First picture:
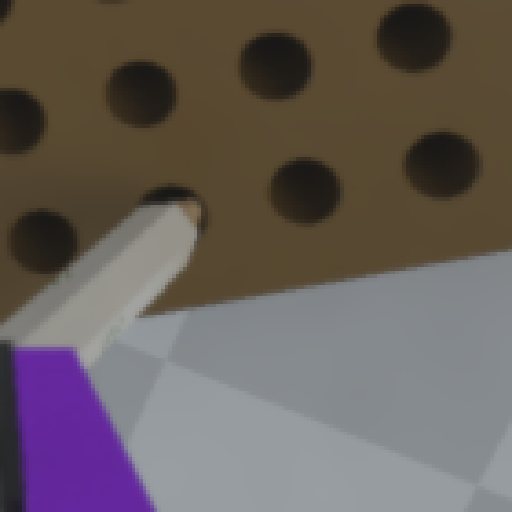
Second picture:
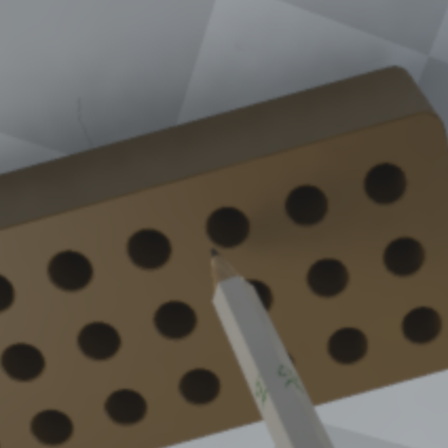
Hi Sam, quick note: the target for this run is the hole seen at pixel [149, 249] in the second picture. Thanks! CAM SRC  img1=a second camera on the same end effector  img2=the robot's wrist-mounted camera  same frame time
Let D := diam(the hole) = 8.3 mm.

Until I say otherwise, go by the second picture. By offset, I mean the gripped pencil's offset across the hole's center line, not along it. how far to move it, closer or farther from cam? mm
farther, 3.3 mm

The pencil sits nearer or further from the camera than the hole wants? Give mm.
Nearer, 3.3 mm.

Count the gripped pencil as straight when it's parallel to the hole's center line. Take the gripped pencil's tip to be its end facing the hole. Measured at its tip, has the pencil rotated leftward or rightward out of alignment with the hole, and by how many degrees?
Leftward, 16°

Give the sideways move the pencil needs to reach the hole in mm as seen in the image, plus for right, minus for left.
-11.9 mm

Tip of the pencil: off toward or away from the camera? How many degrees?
Toward, 5°
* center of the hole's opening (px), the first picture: (304,193)
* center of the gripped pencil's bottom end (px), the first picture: (198,201)
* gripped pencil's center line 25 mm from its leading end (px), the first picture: (144,253)
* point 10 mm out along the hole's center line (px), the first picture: (311,226)
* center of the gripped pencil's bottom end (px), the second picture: (212,249)
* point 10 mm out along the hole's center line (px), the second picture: (144,268)
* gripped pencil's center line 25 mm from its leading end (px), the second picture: (244,317)
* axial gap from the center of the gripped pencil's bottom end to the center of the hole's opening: 2.7 mm
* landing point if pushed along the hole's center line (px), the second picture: (213,244)
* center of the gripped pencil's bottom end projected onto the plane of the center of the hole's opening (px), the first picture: (198,193)
